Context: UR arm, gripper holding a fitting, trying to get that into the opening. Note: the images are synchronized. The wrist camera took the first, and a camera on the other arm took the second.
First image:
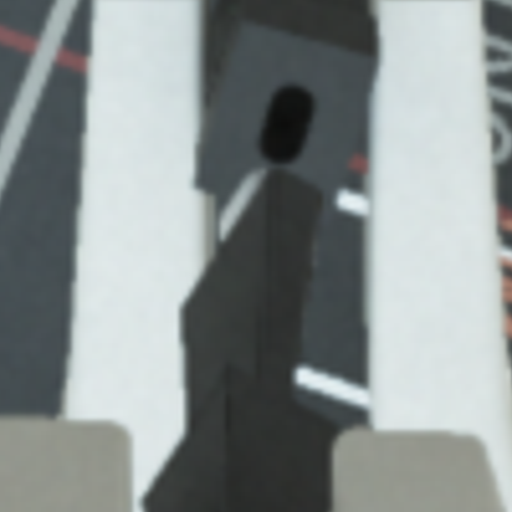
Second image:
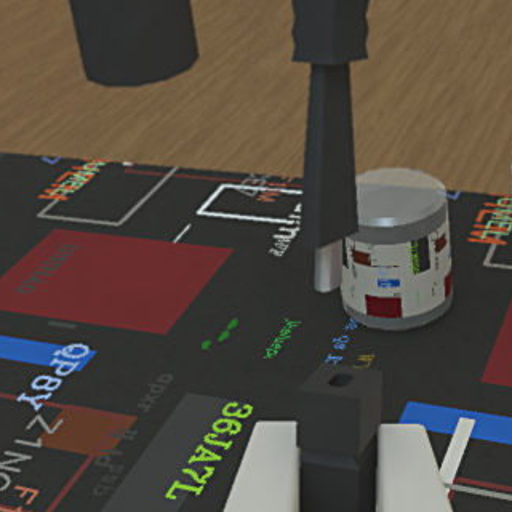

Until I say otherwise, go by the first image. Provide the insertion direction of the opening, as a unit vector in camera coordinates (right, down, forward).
[0.02, -0.18, 0.98]
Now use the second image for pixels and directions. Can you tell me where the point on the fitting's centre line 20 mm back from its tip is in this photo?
(329, 118)
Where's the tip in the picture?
(328, 286)
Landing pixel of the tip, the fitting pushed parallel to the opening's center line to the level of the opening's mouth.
(326, 379)
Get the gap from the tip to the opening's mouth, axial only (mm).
11.4
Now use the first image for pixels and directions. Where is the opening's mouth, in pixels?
(286, 124)
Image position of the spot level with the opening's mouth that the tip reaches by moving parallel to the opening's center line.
(254, 124)
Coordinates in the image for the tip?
(252, 204)
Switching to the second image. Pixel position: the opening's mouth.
(340, 380)
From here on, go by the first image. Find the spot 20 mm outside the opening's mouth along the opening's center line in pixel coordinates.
(287, 272)
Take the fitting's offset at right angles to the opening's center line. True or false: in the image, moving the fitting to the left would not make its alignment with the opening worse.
False
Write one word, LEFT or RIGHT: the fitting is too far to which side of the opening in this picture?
LEFT
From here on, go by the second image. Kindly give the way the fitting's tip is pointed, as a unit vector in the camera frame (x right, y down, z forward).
[-0.01, 0.98, 0.20]
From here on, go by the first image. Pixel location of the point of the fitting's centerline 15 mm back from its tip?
(246, 340)
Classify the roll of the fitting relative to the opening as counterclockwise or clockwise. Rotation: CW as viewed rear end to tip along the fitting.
Clockwise
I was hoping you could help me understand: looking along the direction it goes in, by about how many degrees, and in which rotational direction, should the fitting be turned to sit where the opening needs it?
15° counterclockwise
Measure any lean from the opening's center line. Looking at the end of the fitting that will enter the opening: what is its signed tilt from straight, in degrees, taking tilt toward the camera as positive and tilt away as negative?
3°
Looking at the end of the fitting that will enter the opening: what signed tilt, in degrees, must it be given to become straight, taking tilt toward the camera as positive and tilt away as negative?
-3°
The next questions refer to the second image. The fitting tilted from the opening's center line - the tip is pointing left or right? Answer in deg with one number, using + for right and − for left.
1
